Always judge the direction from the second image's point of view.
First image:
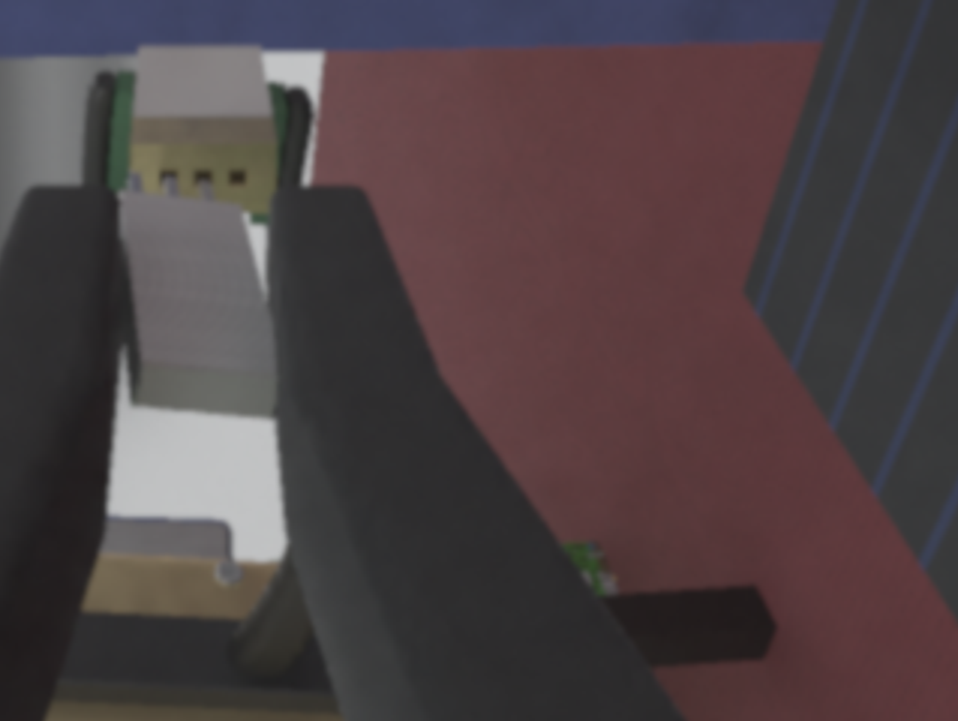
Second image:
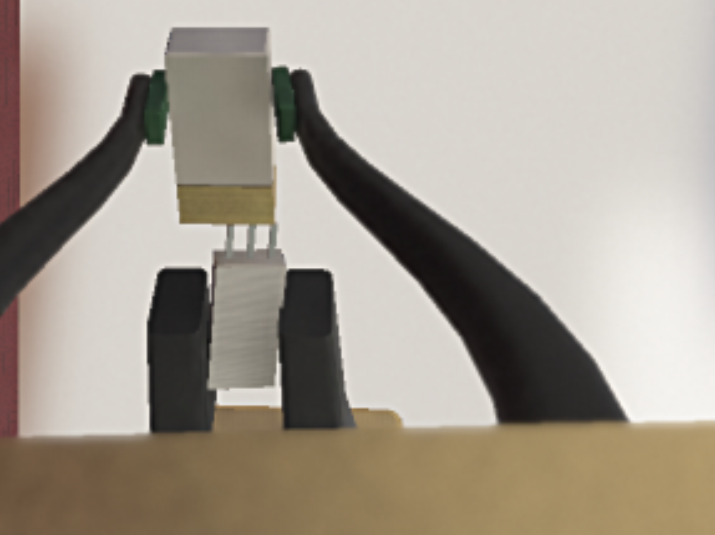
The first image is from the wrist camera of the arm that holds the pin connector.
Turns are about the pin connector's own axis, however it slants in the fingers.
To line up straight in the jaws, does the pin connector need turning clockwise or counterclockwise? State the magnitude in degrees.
Clockwise, 12 deg

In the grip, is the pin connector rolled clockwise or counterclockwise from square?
Counterclockwise
